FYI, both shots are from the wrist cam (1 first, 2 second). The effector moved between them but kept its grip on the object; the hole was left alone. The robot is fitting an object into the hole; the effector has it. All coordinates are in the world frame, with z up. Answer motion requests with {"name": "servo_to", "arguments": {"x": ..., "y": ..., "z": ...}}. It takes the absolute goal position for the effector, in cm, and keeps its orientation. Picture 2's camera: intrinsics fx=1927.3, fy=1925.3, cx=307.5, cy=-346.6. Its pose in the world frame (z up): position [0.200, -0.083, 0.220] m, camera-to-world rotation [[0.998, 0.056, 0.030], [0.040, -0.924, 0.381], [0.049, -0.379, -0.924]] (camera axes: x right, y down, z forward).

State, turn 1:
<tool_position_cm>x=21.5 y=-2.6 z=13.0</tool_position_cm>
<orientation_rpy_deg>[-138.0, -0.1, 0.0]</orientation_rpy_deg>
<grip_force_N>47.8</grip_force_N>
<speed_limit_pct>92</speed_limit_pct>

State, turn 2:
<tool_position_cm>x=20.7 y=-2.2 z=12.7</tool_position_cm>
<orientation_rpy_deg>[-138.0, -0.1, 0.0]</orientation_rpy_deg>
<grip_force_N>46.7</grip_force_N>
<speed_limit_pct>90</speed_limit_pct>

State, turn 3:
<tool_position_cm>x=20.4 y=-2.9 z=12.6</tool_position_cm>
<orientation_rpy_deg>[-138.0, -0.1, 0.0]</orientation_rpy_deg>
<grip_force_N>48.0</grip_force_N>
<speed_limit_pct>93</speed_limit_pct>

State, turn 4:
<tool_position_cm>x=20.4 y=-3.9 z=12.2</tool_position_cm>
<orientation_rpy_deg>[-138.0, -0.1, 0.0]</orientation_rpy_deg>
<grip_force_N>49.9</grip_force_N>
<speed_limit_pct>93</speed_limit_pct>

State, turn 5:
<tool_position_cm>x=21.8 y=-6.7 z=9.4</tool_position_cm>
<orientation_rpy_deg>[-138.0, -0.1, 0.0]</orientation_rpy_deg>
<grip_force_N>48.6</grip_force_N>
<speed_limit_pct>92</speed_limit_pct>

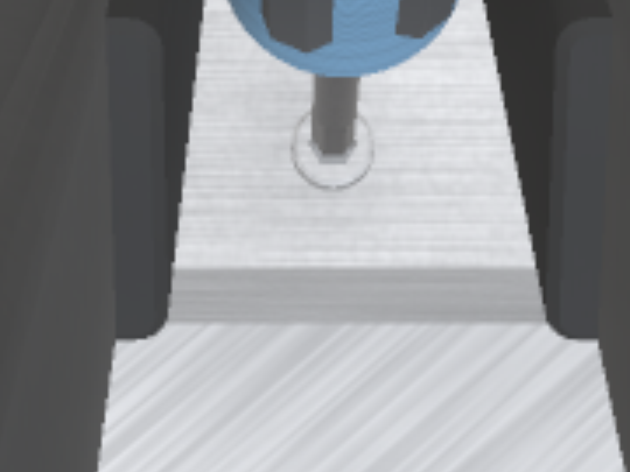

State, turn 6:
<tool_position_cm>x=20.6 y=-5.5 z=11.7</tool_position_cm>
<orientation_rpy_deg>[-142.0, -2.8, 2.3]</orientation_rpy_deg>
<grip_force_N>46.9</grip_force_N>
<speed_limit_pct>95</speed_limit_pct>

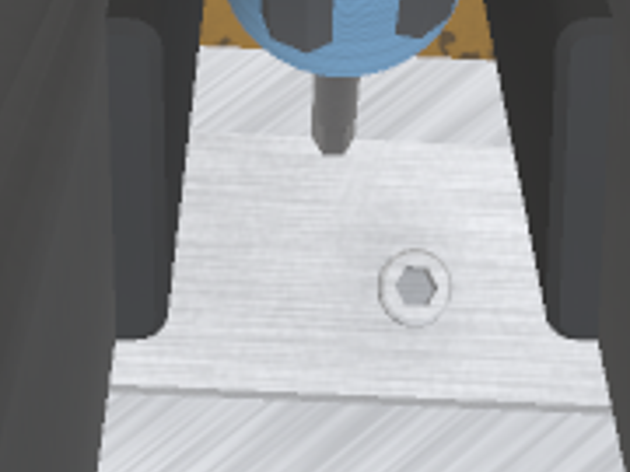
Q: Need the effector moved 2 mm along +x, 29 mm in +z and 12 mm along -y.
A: {"name": "servo_to", "arguments": {"x": 20.8, "y": -6.7, "z": 14.6}}
